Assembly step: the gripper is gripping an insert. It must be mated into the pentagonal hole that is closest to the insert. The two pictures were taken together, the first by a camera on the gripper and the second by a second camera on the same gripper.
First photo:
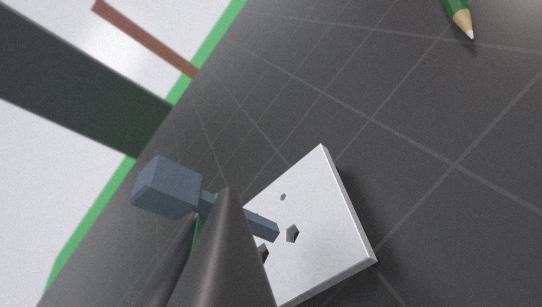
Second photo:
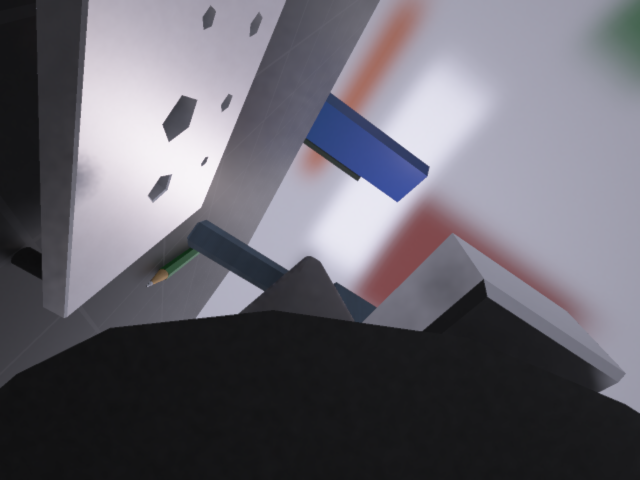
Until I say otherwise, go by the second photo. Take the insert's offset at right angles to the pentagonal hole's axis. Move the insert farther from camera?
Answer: Yes

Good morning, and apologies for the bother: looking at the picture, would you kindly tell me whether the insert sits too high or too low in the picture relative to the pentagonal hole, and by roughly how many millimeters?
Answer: Too low, by 4.7 mm
